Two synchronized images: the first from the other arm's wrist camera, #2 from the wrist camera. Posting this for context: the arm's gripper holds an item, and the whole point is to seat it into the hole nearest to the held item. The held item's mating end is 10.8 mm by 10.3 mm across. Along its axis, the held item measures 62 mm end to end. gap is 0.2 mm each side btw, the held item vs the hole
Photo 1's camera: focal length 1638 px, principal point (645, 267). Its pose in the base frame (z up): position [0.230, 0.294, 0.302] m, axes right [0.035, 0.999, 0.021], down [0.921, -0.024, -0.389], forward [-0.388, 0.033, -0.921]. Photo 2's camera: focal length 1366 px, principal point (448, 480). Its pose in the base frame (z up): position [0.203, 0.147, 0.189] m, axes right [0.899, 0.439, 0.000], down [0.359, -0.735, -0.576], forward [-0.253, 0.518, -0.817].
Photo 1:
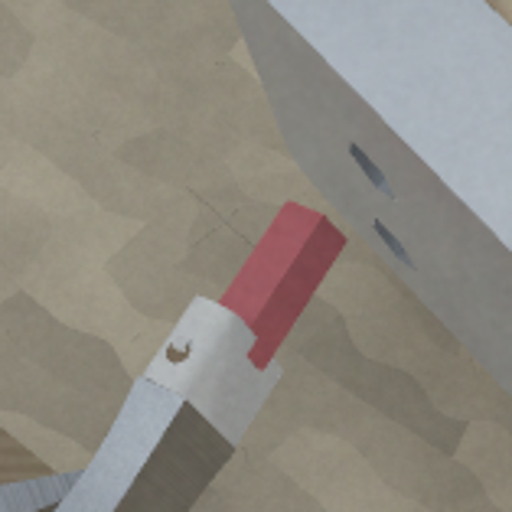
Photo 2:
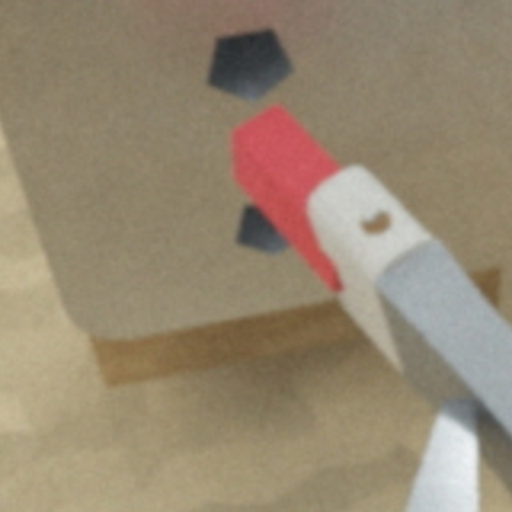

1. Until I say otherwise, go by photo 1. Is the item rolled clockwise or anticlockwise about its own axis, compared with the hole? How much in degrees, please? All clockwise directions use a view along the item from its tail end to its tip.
Anticlockwise, 11 degrees
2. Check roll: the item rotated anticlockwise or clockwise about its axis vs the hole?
Anticlockwise
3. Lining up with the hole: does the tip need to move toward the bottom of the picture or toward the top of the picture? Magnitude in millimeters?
Up, 0.9 mm
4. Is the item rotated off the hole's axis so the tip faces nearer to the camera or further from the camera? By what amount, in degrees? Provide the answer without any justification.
Further, 9 degrees
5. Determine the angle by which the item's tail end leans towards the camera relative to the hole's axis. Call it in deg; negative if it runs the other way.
9
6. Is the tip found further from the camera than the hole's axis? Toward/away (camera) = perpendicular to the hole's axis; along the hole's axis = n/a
Yes
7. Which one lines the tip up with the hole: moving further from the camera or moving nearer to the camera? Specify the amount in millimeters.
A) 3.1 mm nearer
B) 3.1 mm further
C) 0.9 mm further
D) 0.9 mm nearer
A
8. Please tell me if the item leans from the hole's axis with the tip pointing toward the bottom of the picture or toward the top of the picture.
Up
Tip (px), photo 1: (315, 221)
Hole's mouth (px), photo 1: (370, 170)
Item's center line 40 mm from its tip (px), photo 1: (166, 448)
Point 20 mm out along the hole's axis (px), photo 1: (264, 253)
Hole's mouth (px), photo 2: (249, 65)
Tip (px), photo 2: (264, 142)
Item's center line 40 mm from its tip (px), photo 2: (451, 348)
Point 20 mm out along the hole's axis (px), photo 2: (279, 172)
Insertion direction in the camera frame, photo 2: [-0.26, -0.79, 0.56]
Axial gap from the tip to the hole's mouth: 10.8 mm
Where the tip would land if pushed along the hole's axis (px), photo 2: (248, 86)
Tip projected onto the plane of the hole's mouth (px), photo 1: (371, 177)
